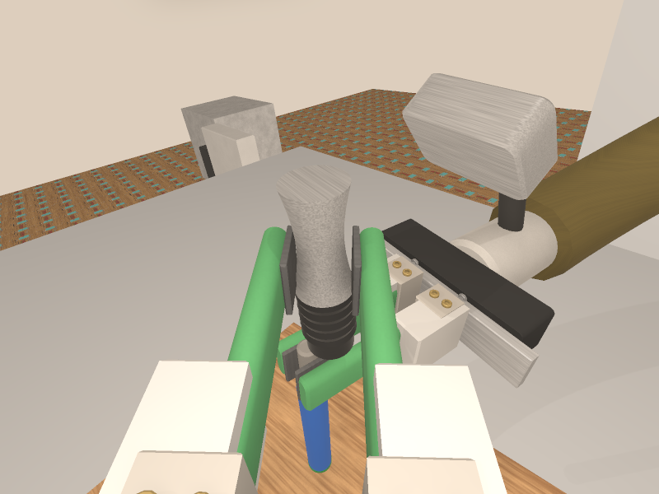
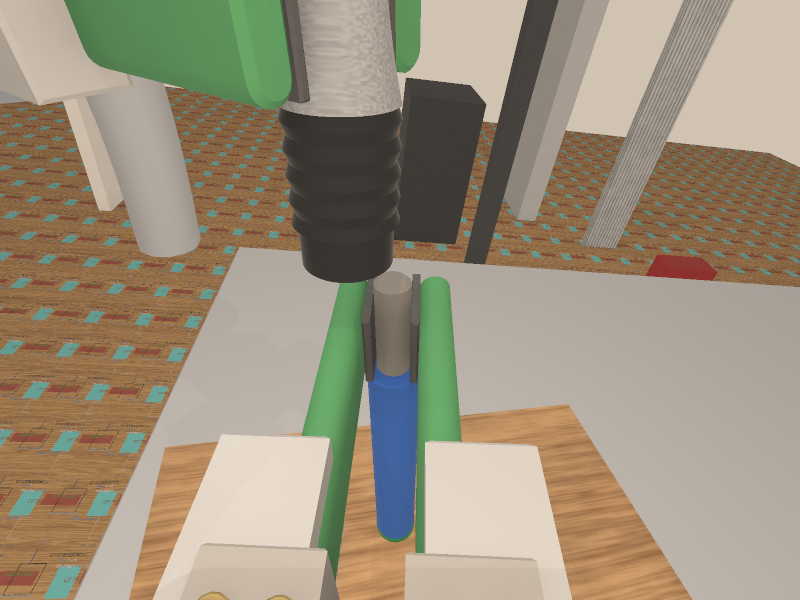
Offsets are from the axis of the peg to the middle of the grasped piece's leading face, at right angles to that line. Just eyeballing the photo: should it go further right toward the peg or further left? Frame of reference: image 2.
It should go further right.
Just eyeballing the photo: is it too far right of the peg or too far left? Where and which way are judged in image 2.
It's too far left.
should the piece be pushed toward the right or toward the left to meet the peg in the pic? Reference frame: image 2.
toward the right
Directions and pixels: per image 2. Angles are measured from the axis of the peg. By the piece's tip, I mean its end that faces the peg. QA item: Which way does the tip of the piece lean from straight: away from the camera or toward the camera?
The tip leans 2° toward the camera.
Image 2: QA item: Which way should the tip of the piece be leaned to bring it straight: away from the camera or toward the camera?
The tip should be leaned 2° away from the camera.
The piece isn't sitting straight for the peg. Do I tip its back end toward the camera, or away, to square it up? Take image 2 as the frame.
Toward
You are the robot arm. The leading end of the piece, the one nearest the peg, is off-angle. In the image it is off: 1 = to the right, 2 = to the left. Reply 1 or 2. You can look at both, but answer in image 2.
2
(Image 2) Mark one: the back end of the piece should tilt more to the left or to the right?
left
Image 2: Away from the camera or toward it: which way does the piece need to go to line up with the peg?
away
